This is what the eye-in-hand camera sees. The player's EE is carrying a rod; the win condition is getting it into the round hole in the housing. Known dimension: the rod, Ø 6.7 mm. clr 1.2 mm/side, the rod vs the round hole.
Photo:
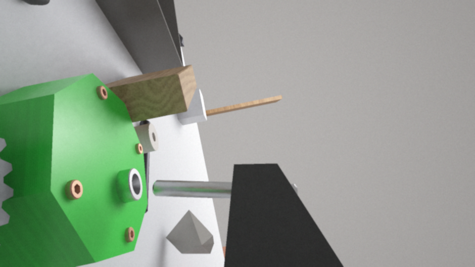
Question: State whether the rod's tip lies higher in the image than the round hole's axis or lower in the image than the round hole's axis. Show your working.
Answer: Tip at [154, 187], round hole at [136, 183]
Gap along the axis ≈ 7.7 mm
Pushed straight in, it lands at [136, 191]
Its miss has a component of 7.5 px toward the bottom of the picture
Scale that way ≈ 2.44 px/mm
Offset = 7.5 / 2.44 = 3.1 mm
=> Lower
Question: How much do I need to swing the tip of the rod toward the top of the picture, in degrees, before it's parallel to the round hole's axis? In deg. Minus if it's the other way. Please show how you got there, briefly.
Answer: Tip at [154, 187]
50 mm back along its center line: [277, 191]
If it were straight, that would be at [273, 163]
The difference has a component of 28.0 px toward the bottom of the picture
At about 2.53 px/mm, that's 28.0 / 2.53 = 11.1 mm
Its tail end leans asin(11.1 / 50) = 13° that way, so its tip points toward the top of the picture
=> -13
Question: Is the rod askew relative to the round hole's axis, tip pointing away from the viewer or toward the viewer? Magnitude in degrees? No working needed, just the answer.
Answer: Away, 5 deg
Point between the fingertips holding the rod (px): [254, 186]
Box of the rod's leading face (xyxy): [152, 182, 156, 193]
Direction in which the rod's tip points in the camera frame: [-0.99, -0.01, 0.10]
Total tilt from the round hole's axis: 14 deg
